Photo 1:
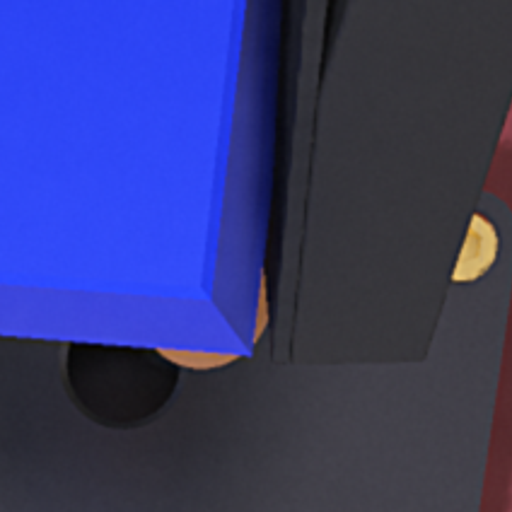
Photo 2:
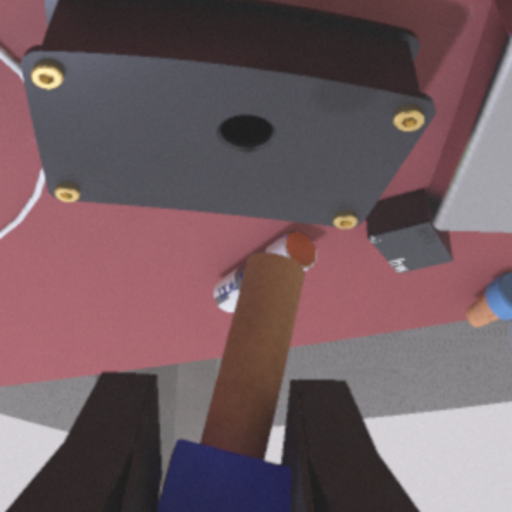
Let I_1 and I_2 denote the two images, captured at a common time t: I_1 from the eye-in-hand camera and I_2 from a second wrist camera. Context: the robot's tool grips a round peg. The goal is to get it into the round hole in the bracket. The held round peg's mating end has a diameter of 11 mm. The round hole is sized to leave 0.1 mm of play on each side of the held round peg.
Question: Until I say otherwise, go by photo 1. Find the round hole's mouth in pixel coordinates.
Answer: (123, 361)

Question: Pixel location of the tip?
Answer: (204, 296)

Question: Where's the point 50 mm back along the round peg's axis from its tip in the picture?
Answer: (64, 110)

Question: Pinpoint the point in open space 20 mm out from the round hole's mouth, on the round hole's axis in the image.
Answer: (126, 327)

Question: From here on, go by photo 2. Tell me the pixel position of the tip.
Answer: (275, 268)

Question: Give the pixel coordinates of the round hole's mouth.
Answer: (246, 134)

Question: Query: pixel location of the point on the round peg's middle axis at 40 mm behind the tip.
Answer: (224, 483)

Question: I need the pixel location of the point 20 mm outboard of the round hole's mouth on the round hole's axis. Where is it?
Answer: (244, 213)

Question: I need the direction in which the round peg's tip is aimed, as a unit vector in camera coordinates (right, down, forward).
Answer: [0.24, -0.90, 0.37]

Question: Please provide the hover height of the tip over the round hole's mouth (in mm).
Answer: 32 mm

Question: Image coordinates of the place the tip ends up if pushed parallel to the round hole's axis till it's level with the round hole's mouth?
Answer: (274, 134)

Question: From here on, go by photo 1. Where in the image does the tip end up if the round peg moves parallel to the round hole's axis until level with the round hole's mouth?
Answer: (184, 356)

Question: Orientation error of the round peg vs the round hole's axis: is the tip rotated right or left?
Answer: right

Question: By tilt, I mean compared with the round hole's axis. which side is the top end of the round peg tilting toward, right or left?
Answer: left

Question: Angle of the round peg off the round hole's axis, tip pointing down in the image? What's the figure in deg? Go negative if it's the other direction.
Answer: +1

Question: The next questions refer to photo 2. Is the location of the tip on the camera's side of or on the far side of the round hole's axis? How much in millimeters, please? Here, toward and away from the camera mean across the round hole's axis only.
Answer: 0 mm
